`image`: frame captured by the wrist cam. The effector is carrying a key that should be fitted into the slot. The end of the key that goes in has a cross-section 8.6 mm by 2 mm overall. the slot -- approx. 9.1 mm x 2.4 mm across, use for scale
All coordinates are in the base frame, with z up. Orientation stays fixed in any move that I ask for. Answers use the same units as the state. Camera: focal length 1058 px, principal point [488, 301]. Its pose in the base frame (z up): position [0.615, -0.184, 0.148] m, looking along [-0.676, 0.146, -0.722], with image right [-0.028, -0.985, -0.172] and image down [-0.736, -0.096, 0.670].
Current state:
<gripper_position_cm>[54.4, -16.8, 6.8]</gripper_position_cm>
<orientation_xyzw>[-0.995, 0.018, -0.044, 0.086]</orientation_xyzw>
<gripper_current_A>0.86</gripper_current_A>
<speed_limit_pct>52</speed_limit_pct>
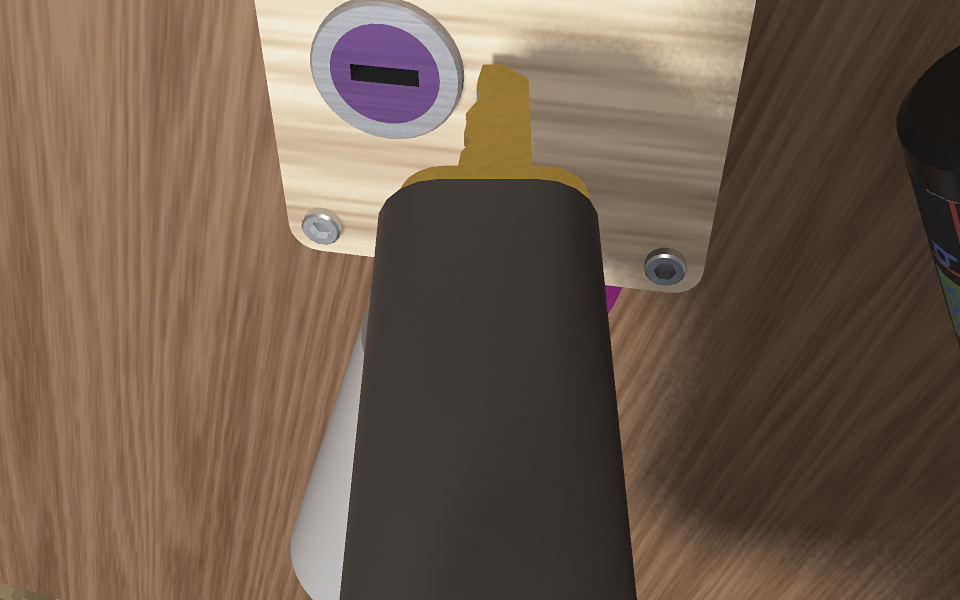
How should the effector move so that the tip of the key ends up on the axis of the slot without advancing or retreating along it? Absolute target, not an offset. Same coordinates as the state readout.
[54.1, -15.3, 6.8]
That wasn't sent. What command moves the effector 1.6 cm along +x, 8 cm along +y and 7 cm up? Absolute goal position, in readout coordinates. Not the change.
[56.0, -8.8, 13.8]
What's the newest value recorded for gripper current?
0.86 A
